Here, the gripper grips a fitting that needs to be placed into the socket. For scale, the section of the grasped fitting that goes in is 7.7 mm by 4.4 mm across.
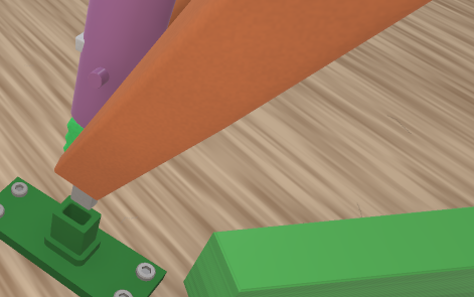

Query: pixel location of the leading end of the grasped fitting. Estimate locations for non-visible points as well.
x=83, y=200
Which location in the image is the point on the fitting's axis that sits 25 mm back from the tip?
x=97, y=140
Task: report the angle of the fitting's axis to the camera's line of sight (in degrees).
42.9
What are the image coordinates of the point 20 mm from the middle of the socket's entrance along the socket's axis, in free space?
x=83, y=173
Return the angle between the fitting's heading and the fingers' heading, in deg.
24.4
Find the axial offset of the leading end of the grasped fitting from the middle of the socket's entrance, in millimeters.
8.1
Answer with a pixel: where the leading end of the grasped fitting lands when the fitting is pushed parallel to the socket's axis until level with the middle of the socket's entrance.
x=80, y=216
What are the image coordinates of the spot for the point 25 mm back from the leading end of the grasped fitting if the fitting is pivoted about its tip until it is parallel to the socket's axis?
x=94, y=144
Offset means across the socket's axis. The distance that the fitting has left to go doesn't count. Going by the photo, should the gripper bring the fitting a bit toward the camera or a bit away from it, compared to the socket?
A bit away from the camera, 0.7 mm.
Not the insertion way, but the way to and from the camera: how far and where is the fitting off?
0.7 mm too close to the camera
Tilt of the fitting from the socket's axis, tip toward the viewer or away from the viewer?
Toward
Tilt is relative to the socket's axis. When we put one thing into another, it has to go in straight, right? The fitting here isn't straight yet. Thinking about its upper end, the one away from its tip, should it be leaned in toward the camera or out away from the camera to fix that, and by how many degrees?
In toward the camera, 3.7 degrees.
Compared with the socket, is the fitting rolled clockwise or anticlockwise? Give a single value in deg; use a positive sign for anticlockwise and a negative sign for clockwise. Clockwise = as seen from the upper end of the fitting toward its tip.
-1.4
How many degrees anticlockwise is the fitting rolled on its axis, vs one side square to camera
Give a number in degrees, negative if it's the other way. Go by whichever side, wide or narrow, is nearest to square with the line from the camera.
-27.3
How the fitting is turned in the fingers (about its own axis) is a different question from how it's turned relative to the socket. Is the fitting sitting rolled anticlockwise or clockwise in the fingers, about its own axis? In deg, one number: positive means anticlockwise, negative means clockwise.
-17.9
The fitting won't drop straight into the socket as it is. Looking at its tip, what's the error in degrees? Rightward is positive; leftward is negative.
-1.8°
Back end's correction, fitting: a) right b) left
b
